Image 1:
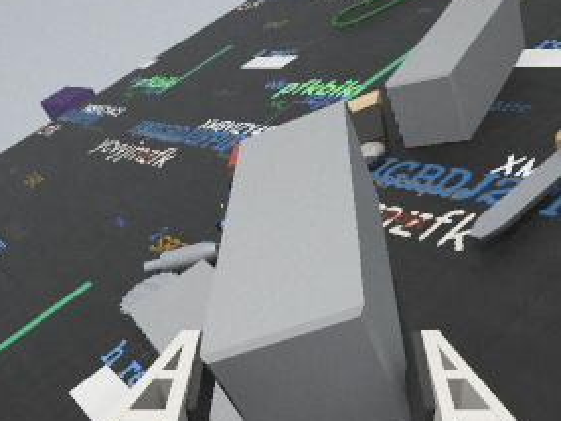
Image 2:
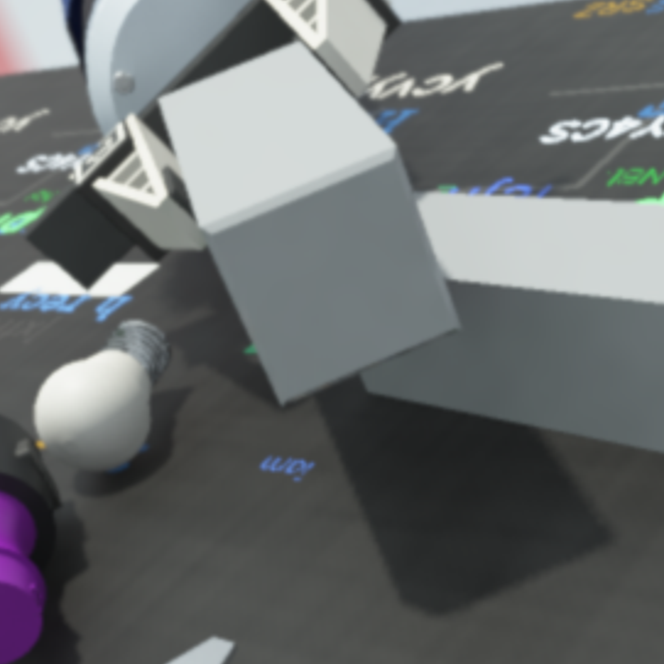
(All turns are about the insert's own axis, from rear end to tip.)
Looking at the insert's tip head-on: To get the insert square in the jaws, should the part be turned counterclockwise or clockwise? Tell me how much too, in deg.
Counterclockwise, 22 deg
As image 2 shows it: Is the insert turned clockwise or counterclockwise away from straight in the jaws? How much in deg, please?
Clockwise, 22 deg
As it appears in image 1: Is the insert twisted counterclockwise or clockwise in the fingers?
Counterclockwise
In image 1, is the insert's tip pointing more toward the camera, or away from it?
Away
